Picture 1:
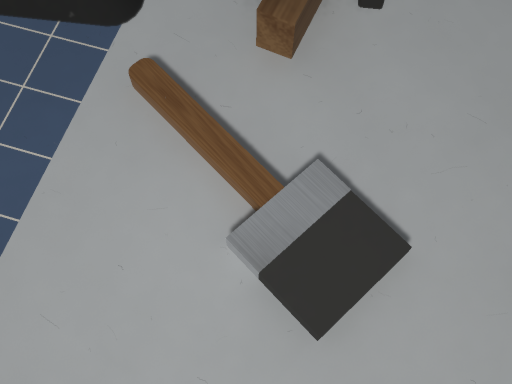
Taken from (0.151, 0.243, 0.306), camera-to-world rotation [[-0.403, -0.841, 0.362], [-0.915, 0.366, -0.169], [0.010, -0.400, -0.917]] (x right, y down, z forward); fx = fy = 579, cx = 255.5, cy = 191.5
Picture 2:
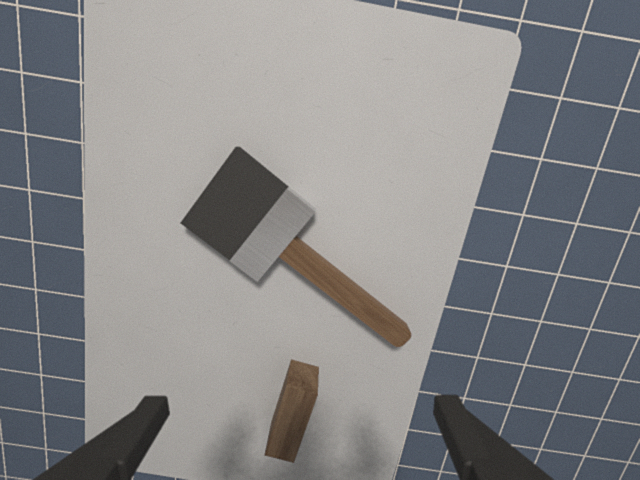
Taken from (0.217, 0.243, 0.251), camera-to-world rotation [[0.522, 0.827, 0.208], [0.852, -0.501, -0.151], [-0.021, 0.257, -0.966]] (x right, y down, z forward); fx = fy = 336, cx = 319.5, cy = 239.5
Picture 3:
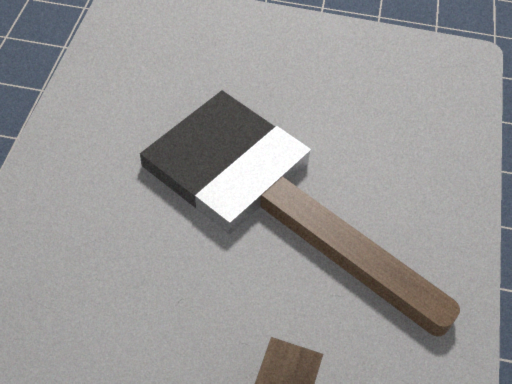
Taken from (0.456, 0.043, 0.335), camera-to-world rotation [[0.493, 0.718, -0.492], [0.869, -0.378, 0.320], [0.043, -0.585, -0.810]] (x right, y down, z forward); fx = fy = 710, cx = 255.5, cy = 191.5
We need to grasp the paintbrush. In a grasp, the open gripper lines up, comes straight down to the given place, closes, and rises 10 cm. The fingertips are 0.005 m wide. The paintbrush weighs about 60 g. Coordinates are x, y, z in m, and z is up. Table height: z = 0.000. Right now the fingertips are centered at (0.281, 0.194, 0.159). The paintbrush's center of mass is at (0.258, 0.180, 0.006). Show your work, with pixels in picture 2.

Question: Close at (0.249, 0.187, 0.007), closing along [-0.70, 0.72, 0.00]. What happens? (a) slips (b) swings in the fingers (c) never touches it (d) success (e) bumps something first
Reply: Open fingertips: (272, 281) and (297, 172)
Their height above the table: 0.007 m
Way in: clear.
The fingers overlap it by 0.006 m from their tips.
Width at the pads: 0.057 m
Once gripped, the pads press on it about 25° from head-on.
Weight: about 60 g
Center of mass: (284, 243), 0.008 m horizontally from the middle of where it's gripped
The pads can hold that.
Answer: d
